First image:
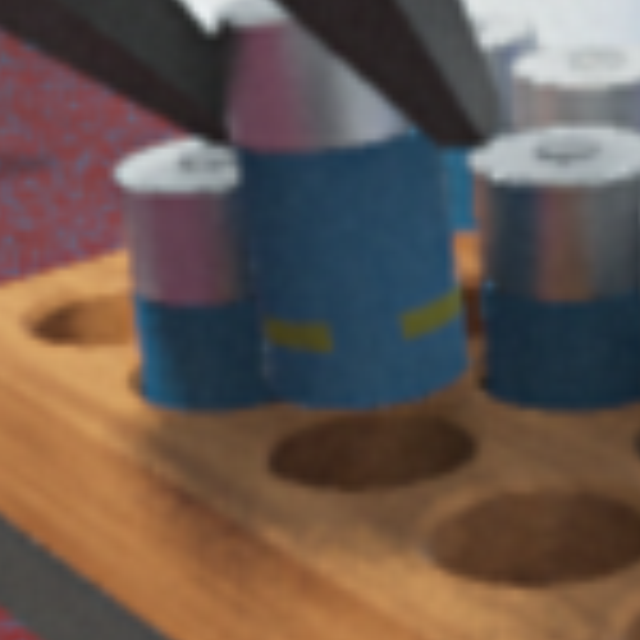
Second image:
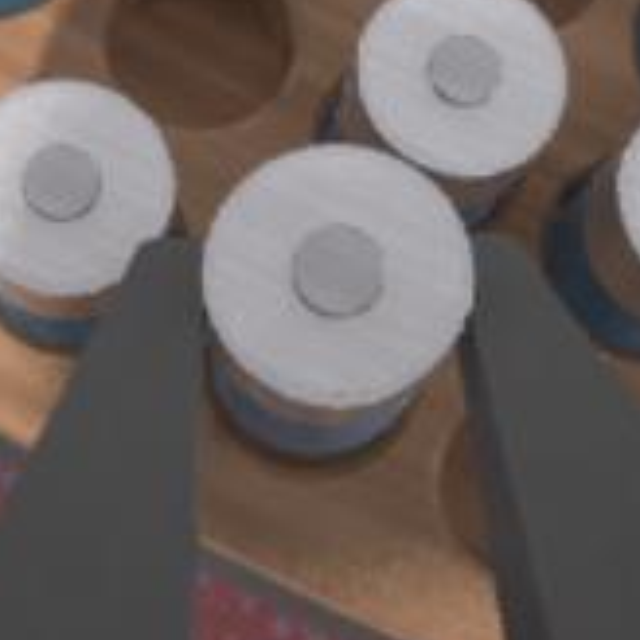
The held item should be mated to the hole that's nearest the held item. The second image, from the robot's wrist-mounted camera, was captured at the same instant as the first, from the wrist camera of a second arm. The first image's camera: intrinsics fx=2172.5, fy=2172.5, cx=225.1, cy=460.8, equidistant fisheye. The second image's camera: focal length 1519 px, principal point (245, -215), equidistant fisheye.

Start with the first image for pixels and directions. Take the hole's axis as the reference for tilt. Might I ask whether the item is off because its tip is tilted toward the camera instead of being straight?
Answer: Yes
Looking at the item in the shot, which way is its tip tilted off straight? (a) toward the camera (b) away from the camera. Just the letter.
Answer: a
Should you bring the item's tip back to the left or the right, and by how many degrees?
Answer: The left, 3°
